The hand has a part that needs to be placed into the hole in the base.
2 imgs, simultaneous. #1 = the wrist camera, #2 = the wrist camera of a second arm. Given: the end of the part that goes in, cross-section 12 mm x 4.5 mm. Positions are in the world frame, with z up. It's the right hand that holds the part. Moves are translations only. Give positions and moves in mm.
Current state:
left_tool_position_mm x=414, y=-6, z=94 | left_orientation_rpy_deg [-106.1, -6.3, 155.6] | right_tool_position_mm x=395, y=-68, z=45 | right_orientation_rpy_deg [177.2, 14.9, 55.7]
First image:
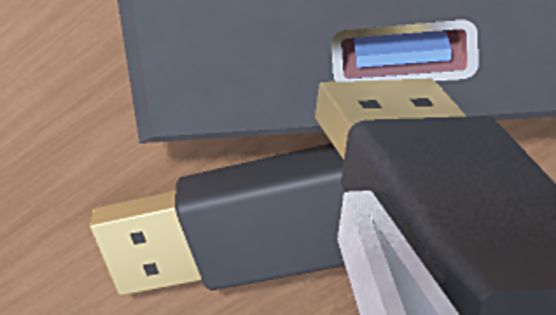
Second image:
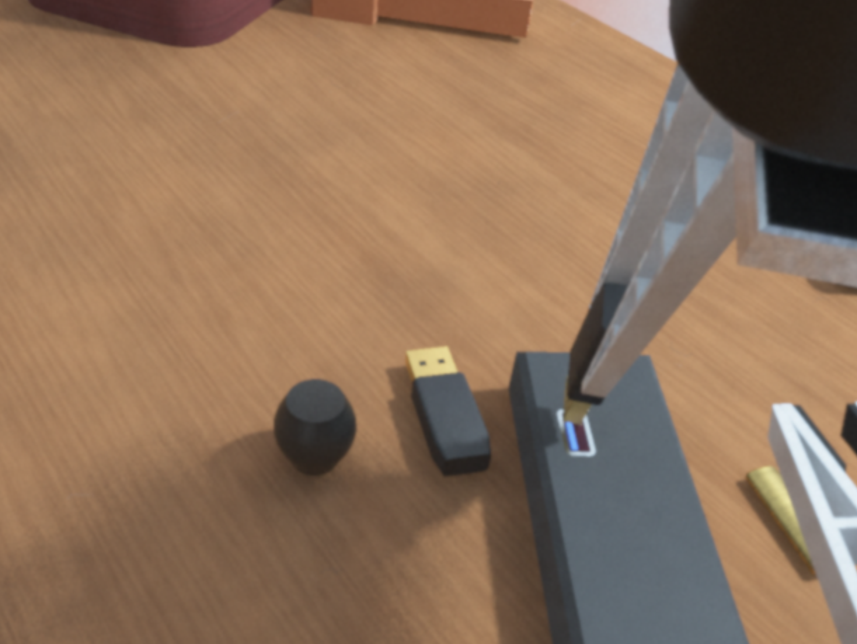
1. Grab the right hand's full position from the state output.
x=395, y=-68, z=45
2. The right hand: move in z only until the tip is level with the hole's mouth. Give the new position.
x=395, y=-68, z=38
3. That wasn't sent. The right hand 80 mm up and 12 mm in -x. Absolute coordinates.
x=383, y=-68, z=125
